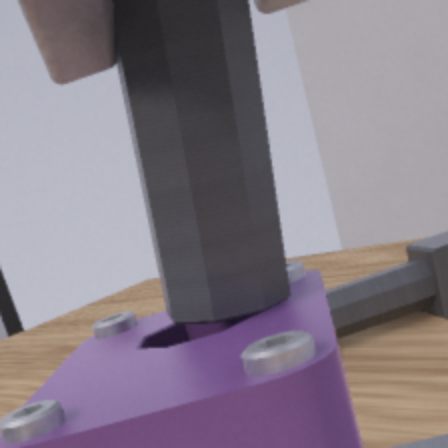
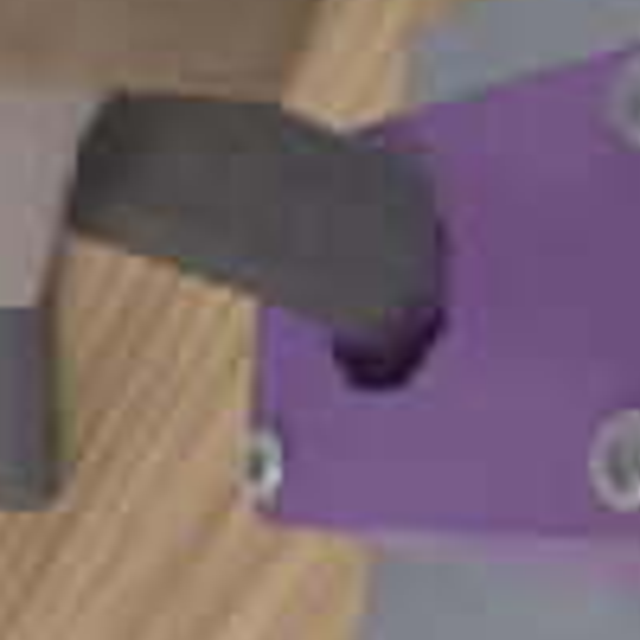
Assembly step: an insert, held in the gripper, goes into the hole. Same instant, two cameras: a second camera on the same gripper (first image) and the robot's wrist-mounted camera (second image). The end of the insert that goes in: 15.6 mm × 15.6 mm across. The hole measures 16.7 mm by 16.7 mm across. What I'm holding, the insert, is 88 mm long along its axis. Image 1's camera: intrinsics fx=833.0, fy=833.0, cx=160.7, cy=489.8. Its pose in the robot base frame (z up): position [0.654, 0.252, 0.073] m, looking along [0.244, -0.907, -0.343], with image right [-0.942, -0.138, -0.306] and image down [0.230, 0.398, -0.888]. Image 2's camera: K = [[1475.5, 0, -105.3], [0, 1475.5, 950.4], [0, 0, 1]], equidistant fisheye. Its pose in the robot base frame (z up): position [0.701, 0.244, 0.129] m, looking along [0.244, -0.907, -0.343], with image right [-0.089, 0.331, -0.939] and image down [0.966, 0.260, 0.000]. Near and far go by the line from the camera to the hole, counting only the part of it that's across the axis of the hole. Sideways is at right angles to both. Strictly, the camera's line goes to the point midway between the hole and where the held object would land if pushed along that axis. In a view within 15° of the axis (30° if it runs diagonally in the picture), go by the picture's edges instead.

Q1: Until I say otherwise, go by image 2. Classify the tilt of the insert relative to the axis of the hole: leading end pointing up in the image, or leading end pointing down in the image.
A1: Down
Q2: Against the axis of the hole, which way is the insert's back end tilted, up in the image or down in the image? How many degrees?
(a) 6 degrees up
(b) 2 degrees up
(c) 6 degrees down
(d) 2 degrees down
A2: a
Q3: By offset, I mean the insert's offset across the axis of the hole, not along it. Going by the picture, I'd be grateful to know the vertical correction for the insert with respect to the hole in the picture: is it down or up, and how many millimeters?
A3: Down, 4 mm
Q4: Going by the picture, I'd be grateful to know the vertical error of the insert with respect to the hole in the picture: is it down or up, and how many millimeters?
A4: Up, 4 mm
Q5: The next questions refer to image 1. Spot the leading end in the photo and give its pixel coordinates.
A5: (227,307)
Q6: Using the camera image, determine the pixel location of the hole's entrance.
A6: (200,324)
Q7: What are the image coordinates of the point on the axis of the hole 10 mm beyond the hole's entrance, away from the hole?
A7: (178,250)
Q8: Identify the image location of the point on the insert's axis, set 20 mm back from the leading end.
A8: (200,147)
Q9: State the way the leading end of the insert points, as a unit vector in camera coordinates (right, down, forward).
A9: [0.20, 0.90, 0.38]
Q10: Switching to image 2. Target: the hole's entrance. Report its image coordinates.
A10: (385,294)
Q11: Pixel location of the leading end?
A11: (375,247)
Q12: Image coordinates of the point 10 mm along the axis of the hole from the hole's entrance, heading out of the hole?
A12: (289,267)
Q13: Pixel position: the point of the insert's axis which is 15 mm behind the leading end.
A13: (231,185)
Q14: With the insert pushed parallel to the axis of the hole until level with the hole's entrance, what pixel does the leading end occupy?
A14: (385,250)
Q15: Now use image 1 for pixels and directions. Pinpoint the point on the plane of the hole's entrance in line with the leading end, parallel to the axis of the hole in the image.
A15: (230,315)
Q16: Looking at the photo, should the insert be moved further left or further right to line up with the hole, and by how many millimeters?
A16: Further left, 4 mm
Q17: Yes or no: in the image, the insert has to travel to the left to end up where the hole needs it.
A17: Yes
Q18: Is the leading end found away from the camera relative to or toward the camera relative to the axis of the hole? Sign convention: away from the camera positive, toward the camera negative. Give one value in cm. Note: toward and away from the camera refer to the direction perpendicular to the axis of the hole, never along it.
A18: 0.0
